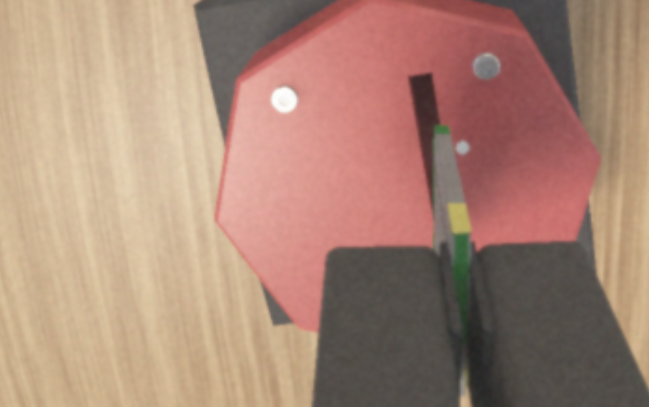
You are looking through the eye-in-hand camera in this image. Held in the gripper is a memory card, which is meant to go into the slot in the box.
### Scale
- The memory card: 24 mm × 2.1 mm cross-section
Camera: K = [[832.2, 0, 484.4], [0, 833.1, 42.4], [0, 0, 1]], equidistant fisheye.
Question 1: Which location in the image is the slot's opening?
(433, 152)

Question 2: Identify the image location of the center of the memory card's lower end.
(440, 198)

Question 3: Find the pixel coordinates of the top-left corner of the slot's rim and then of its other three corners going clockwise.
(407, 76), (432, 72), (457, 222), (434, 226)

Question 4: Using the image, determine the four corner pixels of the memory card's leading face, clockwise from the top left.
(434, 124), (448, 124), (446, 266), (432, 266)

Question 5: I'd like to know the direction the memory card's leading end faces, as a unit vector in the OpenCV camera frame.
[-0.12, -0.27, 0.95]

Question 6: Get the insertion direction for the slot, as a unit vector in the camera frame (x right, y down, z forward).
[-0.10, -0.22, 0.97]

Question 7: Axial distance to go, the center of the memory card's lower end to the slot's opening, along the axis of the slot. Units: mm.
8 mm

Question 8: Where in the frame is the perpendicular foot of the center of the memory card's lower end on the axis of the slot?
(435, 169)

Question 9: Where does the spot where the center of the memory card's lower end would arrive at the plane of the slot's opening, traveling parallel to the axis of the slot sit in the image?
(438, 179)

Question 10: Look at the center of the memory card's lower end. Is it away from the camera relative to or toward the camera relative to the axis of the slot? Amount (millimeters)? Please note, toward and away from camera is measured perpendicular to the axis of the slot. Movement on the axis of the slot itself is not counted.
away, 5 mm

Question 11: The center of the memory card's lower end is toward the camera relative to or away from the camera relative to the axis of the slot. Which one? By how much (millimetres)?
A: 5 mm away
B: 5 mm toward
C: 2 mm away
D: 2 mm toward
A

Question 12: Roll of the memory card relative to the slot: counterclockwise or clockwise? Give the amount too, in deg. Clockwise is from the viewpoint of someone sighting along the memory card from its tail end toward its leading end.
clockwise, 10°

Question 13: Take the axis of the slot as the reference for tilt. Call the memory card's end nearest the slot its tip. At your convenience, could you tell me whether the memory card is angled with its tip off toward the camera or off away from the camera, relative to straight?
Toward

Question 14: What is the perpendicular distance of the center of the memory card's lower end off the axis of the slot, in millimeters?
5 mm
